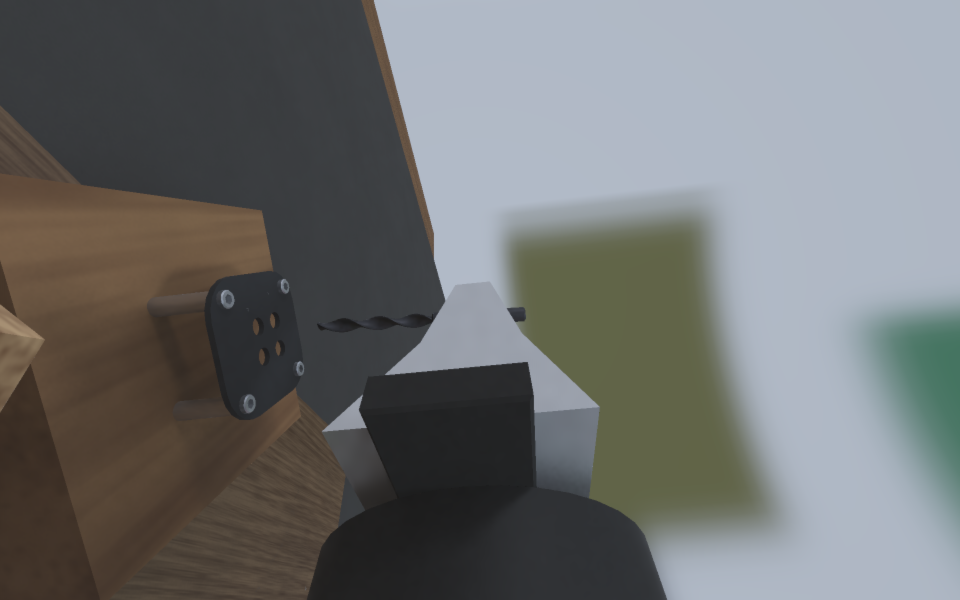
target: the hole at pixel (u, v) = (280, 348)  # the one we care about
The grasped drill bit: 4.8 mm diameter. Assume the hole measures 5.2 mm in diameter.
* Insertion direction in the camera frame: [-0.99, 0.11, 0.03]
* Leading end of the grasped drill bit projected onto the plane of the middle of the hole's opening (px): x=295, y=329
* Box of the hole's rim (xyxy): [275, 339, 285, 356]
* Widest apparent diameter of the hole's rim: 17 px
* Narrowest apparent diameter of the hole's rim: 9 px

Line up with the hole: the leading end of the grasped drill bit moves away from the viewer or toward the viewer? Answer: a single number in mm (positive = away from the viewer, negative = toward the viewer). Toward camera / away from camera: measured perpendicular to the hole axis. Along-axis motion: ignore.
-9.8

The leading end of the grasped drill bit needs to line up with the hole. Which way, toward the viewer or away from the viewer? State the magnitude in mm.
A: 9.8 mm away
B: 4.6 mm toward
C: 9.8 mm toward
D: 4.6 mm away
C
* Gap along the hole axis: 8.5 mm
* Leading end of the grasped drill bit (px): x=320, y=326
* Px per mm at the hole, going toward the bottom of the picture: 3.3
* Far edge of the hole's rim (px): x=285, y=347
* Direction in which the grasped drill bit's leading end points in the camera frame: [-1.00, 0.06, 0.00]

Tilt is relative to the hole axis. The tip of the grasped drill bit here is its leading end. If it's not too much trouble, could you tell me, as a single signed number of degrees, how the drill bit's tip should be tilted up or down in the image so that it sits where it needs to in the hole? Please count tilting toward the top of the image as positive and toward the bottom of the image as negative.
-3°

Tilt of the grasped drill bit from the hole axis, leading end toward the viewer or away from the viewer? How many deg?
Toward, 1°

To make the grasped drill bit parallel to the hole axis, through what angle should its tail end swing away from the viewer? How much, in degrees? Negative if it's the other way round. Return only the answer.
-1
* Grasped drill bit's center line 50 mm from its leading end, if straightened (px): x=469, y=310
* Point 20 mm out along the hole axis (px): x=344, y=341
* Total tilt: 3°
